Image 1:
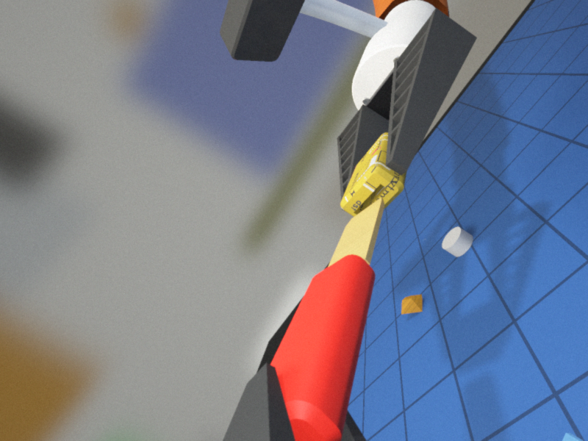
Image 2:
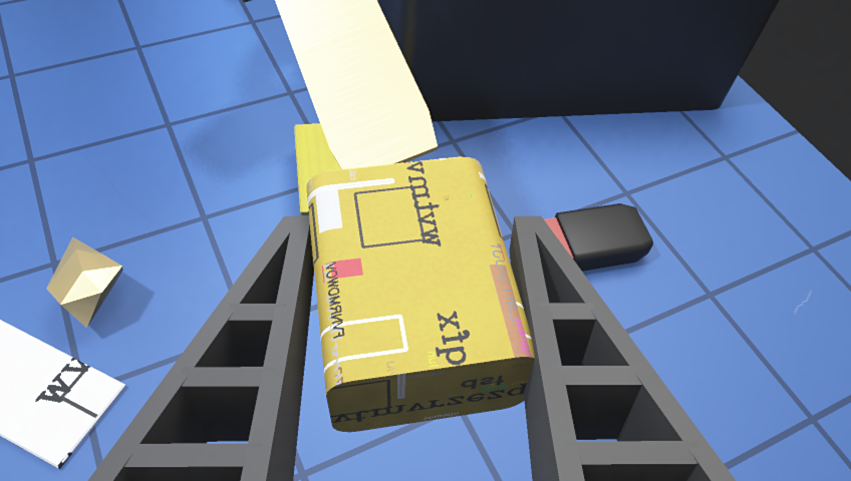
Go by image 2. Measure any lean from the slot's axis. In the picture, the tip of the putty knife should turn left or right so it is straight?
left
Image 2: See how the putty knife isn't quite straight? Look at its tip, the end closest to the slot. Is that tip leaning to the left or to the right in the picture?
Right
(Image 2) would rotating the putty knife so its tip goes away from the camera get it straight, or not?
no
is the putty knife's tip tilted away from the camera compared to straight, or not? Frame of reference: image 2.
yes
